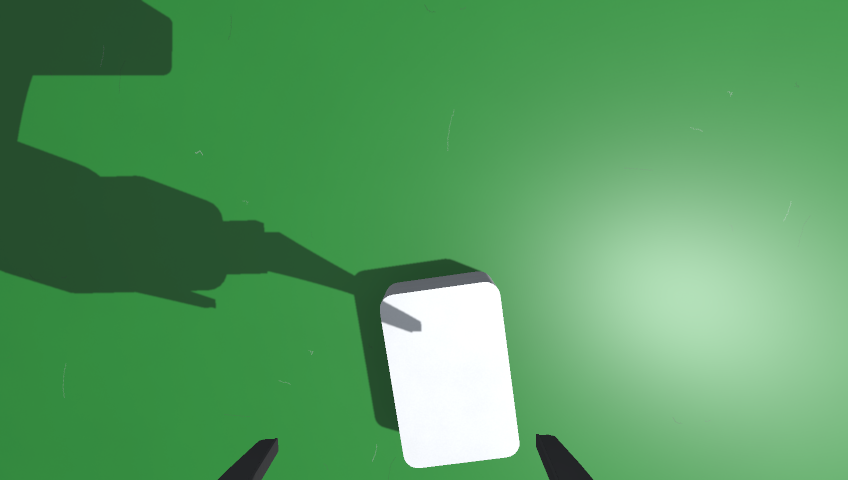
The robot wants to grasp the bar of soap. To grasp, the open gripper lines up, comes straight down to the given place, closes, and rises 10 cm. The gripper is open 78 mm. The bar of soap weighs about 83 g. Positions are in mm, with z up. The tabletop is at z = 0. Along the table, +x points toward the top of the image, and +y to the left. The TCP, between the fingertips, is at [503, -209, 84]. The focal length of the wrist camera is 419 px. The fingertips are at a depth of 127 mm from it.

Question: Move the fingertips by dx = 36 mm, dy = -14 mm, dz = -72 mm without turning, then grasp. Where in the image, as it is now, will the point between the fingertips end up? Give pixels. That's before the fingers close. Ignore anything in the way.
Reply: [446, 275]

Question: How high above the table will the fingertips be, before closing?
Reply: 12 mm

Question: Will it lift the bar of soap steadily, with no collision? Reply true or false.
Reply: false
